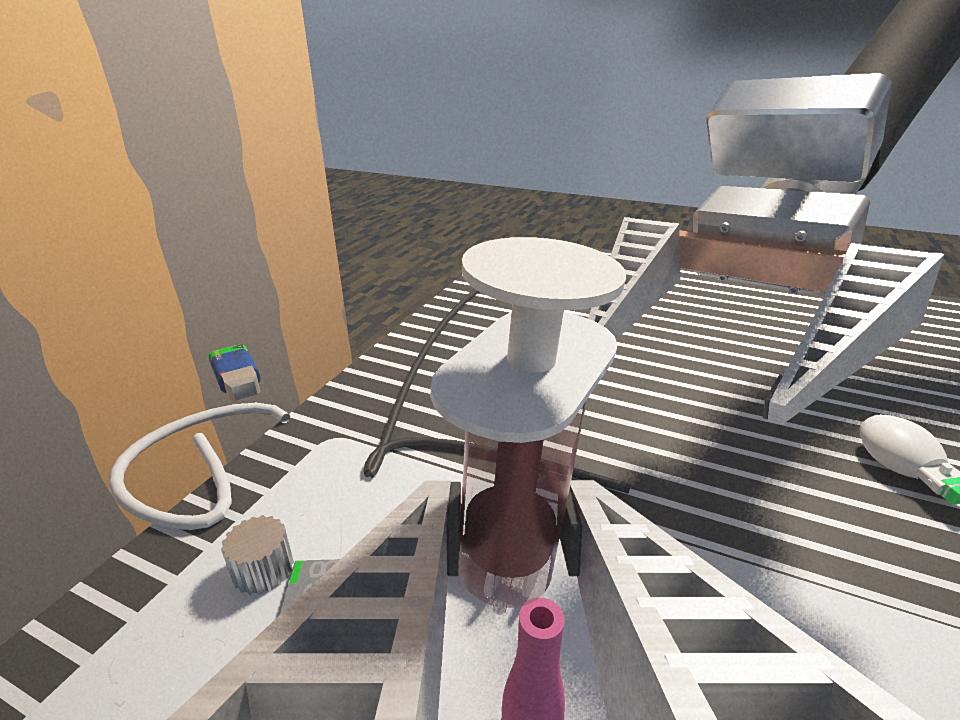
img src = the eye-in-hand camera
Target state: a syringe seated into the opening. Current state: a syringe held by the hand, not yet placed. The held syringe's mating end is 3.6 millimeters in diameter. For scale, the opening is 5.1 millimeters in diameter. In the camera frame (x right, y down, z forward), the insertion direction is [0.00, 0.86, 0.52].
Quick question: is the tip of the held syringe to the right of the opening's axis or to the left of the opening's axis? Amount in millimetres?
9 mm left

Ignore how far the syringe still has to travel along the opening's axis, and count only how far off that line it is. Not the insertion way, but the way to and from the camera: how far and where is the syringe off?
2 mm too close to the camera

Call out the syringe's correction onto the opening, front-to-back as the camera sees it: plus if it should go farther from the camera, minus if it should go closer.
+2 mm
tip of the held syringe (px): [499, 608]
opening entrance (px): [541, 617]
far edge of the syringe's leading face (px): [500, 602]
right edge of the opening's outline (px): [554, 618]
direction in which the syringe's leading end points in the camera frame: [-0.06, 0.85, 0.52]
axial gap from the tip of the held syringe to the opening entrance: 4 mm
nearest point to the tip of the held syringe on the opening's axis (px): [542, 606]
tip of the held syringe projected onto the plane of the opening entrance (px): [499, 619]
